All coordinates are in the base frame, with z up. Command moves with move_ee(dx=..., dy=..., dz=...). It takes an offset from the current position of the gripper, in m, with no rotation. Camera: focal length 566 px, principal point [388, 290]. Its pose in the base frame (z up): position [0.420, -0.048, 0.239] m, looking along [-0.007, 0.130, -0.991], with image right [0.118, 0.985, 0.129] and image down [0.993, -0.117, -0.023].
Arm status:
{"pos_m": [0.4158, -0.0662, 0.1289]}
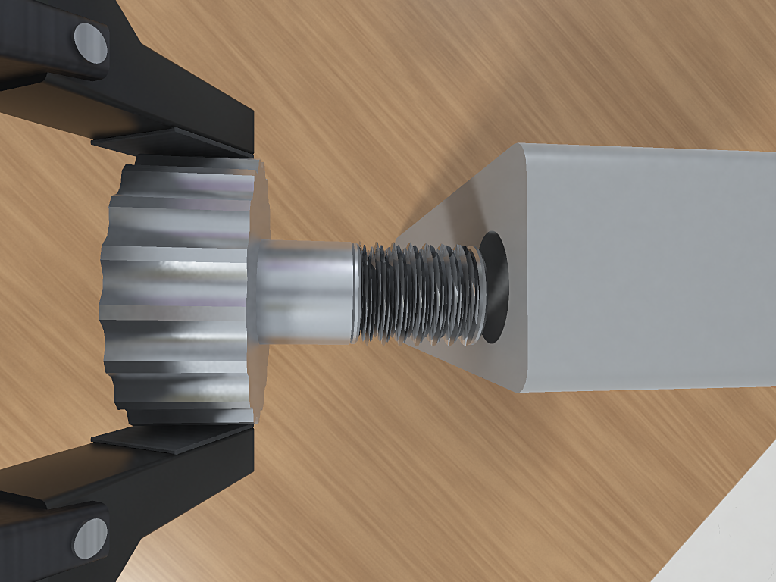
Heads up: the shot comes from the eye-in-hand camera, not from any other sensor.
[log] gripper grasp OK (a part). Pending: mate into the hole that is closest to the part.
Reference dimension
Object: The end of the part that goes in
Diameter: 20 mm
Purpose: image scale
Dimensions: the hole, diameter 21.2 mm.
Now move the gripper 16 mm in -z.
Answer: move_ee(dx=0.0000, dy=0.0000, dz=-0.0160)
